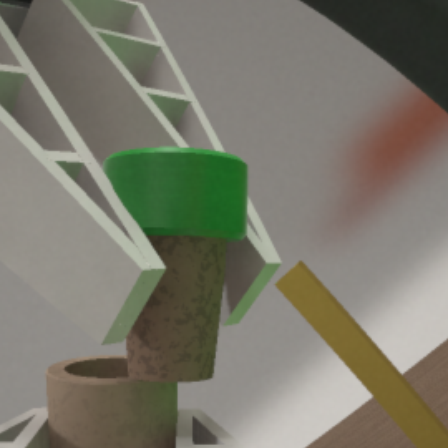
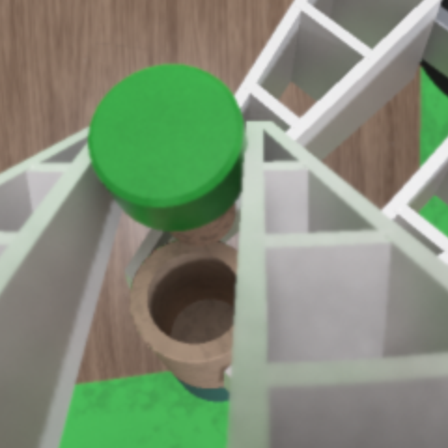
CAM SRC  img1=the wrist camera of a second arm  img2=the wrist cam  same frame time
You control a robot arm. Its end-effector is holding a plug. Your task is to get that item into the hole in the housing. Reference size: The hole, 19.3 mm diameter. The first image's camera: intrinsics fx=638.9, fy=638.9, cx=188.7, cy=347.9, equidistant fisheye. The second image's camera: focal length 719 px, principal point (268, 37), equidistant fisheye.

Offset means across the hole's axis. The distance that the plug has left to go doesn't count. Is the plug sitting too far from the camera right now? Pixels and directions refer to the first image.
No
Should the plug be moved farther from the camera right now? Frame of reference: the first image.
Yes
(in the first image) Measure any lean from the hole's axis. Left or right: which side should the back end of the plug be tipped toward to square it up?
Left
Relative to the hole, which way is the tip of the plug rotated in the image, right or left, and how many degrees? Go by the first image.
Left, 2 degrees
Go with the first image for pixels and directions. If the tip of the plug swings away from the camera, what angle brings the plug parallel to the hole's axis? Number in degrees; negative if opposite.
4
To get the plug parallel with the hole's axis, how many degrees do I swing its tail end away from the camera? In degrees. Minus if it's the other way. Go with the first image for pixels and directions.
-4
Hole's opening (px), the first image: (111, 367)
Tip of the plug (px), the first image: (170, 375)
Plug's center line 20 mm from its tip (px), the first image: (173, 263)
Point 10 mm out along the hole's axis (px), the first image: (110, 318)
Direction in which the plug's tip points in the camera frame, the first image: [-0.02, 0.99, 0.12]
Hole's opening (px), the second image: (194, 297)
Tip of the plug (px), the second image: (199, 211)
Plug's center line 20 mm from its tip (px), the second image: (182, 174)
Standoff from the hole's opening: 1.4 mm
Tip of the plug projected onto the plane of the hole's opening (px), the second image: (200, 214)
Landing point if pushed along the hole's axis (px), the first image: (170, 383)
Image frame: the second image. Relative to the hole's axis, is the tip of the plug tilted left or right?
Right
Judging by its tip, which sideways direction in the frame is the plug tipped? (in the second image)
Right
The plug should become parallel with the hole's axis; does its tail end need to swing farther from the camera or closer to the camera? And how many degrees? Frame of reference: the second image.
1° farther
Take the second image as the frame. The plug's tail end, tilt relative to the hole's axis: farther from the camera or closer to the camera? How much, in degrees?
1° closer
